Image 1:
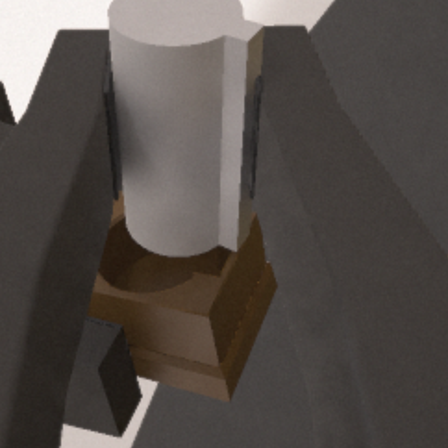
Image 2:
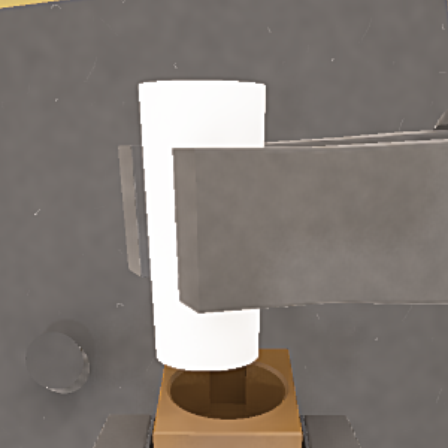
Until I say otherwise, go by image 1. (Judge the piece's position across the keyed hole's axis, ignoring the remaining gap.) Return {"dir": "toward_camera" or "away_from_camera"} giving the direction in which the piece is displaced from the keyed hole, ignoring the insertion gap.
{"dir": "away_from_camera"}
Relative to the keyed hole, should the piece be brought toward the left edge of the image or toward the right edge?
It should be brought toward the left edge.
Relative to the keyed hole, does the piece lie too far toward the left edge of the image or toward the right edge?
It lies too far toward the right edge.
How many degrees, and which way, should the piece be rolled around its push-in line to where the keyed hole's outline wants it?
8° counterclockwise.
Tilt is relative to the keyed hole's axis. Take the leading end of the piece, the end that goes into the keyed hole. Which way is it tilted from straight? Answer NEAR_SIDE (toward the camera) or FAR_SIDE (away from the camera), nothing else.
FAR_SIDE
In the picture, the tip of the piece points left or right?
left
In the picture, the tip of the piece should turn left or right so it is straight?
right
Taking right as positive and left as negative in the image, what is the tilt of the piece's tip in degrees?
-8°
